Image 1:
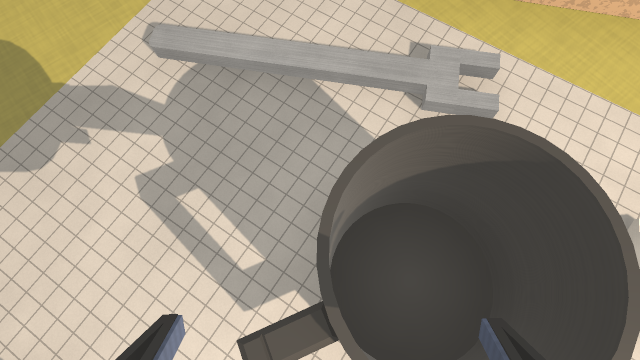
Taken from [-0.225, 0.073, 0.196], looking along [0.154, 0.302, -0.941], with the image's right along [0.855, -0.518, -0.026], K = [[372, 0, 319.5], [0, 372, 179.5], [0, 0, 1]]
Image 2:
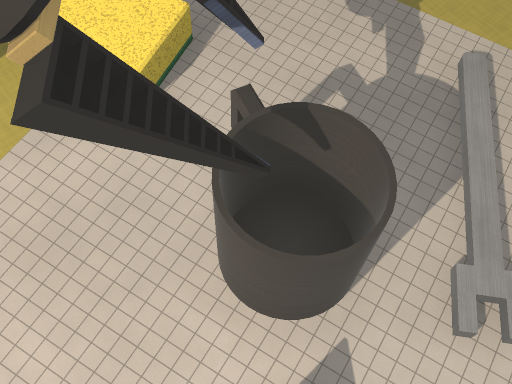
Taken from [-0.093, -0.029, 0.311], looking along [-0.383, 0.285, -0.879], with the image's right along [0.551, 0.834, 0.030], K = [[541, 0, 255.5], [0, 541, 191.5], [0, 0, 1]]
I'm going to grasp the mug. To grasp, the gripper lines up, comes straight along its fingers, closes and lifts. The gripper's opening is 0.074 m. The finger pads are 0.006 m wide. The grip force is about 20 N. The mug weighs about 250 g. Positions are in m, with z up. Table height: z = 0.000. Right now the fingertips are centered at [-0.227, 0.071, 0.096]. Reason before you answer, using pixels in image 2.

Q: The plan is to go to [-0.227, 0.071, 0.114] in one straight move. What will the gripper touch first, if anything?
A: Path of the gripper's tip: [262, 102] to [263, 78]
Height above the table: 0.096 m to 0.114 m
Nothing is in the way.
Answer: Nothing
